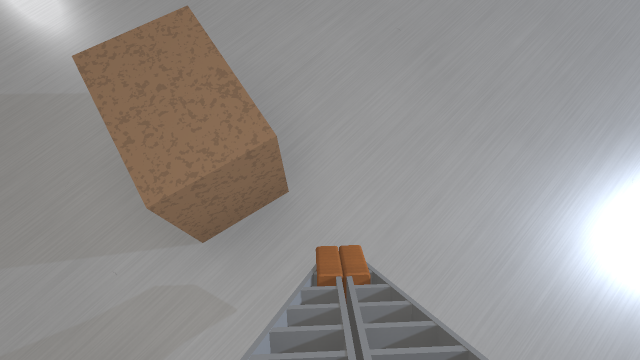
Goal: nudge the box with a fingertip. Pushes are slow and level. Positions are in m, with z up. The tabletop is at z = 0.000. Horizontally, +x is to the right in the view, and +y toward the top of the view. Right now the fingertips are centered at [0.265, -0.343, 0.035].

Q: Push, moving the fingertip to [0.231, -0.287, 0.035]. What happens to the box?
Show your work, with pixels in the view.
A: The push goes from [338, 265] to [263, 141].
In the view, it goes mostly up.
The center of mass is at [195, 133].
The push's line passes right of the center of mass.
Pushing up, right of the center of mass, turns it counterclockwise.
Answer: It slides, and turns counterclockwise by about 20° (seen from above).

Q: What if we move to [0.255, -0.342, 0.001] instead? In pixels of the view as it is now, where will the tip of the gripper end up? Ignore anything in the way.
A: [314, 273]

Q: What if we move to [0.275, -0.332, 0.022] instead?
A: [358, 244]

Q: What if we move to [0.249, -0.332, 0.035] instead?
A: [299, 239]
